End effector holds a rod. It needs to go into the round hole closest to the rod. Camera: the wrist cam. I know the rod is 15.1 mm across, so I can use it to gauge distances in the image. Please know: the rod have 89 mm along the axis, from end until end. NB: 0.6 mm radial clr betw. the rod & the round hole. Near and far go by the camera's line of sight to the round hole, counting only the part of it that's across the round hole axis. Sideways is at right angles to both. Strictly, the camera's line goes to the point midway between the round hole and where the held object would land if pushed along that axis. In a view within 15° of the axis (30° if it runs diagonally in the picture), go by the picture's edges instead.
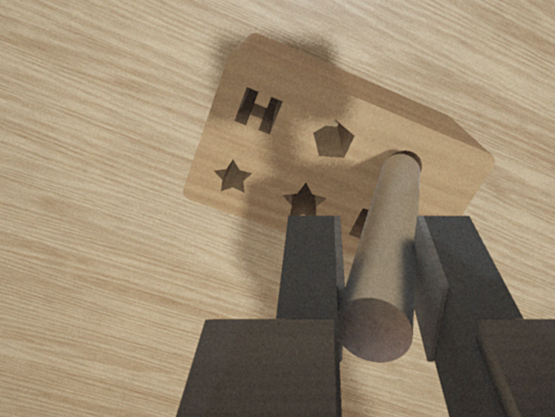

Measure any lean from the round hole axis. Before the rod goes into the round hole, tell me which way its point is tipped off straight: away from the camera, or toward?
Away
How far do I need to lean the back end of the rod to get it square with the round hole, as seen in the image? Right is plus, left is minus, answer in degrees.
12°
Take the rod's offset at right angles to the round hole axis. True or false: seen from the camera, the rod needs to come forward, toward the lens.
False
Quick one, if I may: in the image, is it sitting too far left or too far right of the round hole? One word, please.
left
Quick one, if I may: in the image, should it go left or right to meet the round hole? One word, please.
right
